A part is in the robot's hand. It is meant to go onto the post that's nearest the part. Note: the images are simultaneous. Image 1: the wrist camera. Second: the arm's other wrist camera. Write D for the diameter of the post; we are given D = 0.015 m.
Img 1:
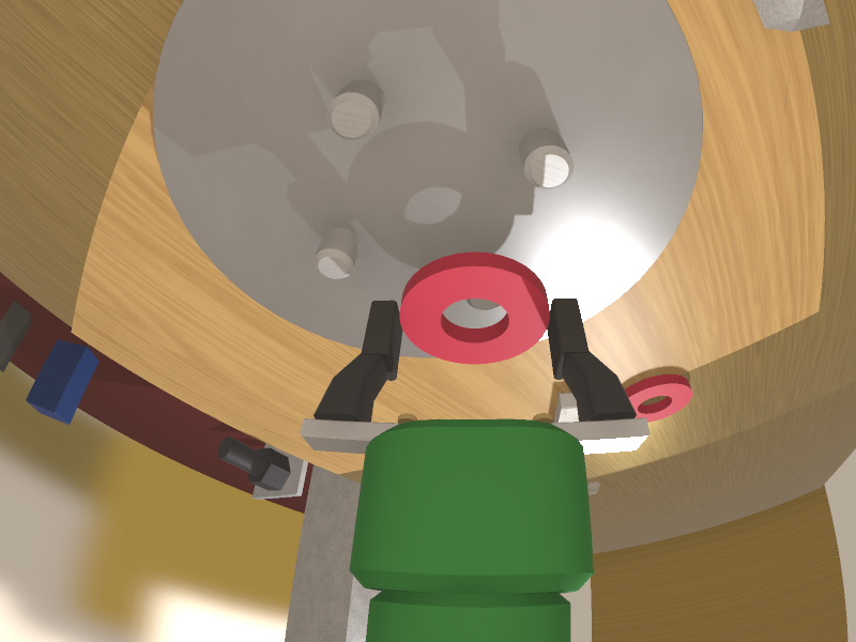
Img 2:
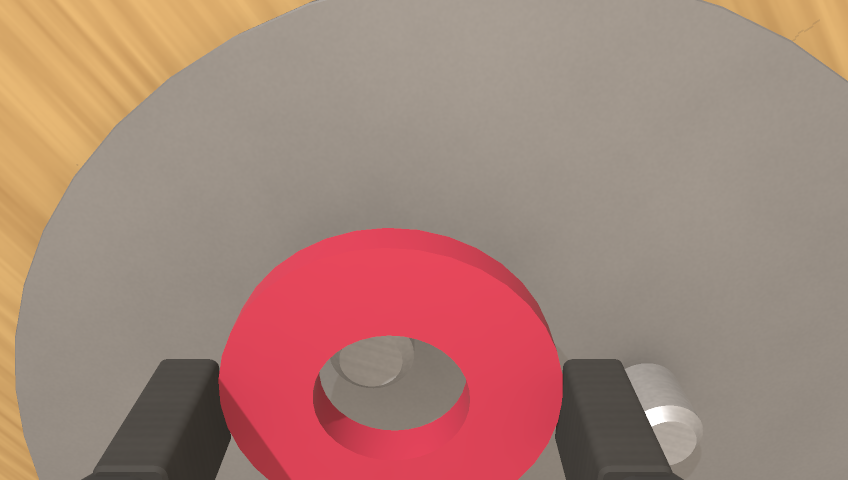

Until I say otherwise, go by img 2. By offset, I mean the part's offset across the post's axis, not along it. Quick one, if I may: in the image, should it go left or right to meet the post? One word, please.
left
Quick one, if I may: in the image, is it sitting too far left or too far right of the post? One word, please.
right
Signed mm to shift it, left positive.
4.0 mm
